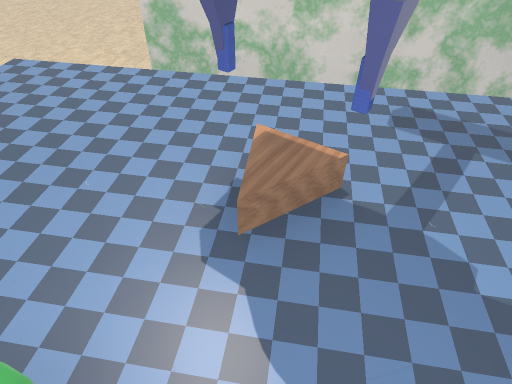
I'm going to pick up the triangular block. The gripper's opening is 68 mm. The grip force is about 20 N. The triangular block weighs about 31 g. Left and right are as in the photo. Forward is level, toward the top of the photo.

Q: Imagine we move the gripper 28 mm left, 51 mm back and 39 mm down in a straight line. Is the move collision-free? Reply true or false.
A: true
